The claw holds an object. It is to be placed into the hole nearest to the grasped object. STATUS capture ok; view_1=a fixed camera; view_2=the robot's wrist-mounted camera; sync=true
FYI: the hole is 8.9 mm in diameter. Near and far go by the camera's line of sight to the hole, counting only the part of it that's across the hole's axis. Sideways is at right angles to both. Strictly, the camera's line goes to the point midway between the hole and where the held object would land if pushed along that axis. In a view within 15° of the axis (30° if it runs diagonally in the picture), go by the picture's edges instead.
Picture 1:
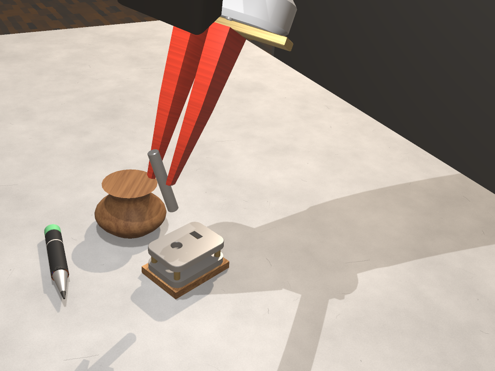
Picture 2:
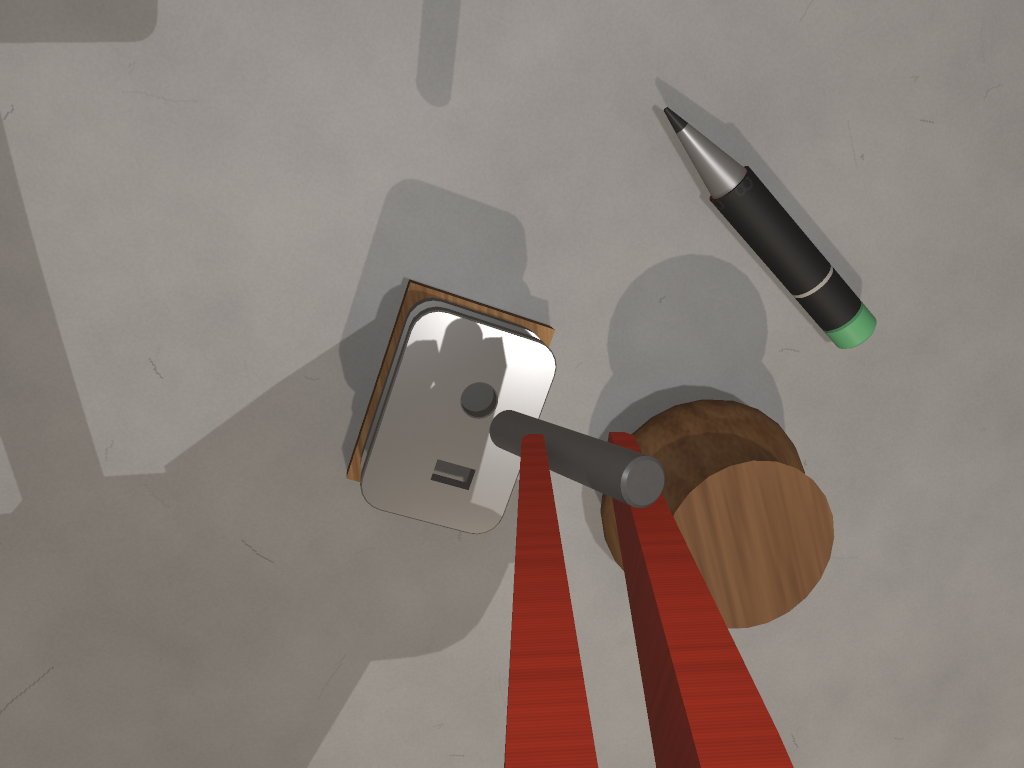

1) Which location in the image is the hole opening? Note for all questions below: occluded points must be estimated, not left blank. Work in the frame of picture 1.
(176, 245)

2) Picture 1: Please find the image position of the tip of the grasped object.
(173, 209)

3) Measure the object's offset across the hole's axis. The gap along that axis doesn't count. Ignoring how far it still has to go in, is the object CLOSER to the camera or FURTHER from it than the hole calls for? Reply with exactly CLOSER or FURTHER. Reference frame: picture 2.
CLOSER

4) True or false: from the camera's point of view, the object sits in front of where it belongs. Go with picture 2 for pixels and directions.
True

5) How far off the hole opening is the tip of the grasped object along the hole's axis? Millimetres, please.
35.3 mm

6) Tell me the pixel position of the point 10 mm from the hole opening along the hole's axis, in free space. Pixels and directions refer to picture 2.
(484, 411)

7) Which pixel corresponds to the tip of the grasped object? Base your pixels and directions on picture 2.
(506, 429)

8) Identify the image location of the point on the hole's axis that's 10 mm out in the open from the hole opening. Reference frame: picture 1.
(176, 234)

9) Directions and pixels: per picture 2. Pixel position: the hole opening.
(479, 400)

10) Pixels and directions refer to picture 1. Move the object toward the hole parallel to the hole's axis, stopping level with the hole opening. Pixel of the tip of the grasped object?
(173, 247)

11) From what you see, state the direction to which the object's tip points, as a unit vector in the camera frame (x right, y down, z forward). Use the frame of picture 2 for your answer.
[-0.44, -0.12, 0.89]

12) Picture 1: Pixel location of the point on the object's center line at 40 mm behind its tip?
(157, 163)

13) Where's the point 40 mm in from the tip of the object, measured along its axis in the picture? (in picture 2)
(610, 469)

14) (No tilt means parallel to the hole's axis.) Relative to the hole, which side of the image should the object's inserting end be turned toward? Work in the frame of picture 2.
Right

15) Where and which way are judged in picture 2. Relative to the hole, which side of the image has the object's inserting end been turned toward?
Left

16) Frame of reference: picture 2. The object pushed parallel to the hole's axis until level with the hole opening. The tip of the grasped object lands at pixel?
(483, 387)

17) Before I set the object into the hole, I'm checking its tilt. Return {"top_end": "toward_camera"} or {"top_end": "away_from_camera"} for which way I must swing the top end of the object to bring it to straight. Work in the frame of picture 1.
{"top_end": "toward_camera"}
